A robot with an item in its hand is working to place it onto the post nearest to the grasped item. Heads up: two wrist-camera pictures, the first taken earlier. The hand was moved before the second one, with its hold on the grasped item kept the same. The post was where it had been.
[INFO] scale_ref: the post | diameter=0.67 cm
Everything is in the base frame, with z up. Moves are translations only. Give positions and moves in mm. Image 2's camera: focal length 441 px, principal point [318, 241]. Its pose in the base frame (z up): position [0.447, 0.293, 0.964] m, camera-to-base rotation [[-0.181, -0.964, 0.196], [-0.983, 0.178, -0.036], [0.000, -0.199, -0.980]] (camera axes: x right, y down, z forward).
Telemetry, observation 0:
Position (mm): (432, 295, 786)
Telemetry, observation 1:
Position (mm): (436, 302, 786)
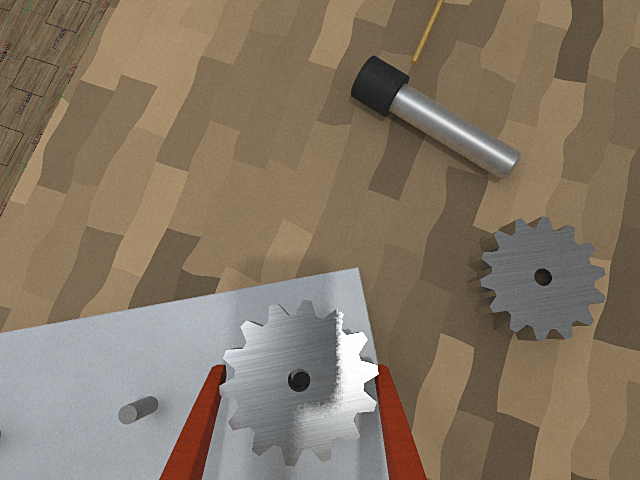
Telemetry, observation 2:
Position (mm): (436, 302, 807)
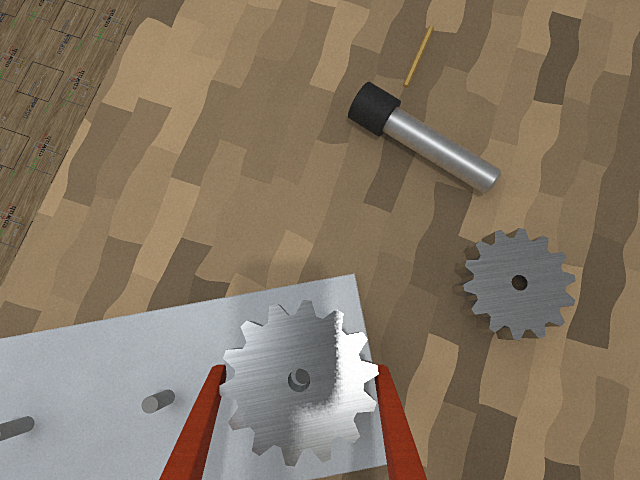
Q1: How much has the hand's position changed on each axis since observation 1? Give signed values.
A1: (0, 0, 21)
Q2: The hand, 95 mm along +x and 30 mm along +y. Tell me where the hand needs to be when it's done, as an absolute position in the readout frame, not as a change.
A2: (531, 332, 807)
